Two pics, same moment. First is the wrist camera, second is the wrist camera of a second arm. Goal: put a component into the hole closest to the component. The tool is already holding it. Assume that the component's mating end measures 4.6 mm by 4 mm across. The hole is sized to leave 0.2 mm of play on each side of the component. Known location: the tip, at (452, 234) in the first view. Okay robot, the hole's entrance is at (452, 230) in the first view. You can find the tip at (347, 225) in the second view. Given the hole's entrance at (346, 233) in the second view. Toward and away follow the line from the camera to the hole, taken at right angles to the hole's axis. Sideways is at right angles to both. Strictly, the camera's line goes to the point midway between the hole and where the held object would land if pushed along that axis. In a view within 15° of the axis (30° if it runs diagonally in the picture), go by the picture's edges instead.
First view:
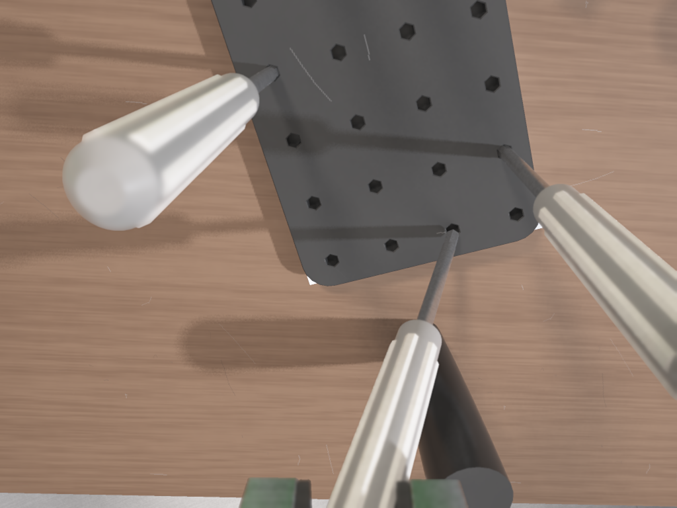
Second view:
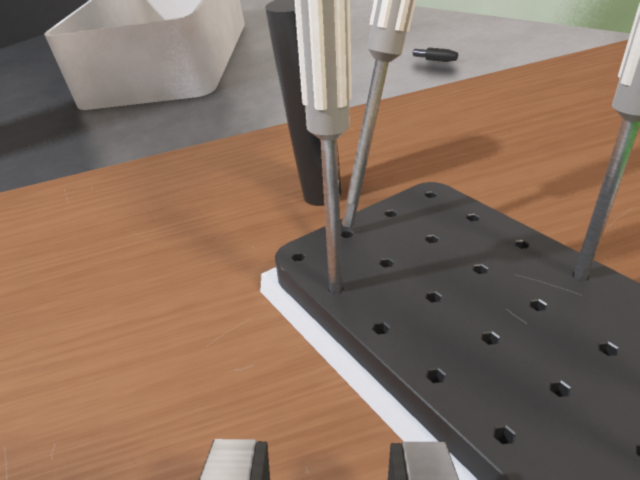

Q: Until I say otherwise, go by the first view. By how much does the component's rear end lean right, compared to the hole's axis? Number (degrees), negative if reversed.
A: -16
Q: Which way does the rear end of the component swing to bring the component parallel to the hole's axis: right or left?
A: Right
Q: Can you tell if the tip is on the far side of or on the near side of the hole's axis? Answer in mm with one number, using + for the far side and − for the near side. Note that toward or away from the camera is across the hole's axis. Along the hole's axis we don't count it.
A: 0
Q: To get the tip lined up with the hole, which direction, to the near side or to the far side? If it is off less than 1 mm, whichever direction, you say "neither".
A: neither
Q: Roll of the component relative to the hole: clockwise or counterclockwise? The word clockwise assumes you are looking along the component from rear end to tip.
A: Clockwise
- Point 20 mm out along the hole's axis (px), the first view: (461, 252)
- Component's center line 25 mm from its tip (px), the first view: (442, 268)
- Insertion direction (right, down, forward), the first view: [0.04, -0.39, 0.92]
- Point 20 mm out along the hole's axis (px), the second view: (345, 189)
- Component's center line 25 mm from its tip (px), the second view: (360, 164)
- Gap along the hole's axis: 3 mm
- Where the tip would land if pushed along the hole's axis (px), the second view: (347, 233)
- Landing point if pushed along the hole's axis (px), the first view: (451, 231)
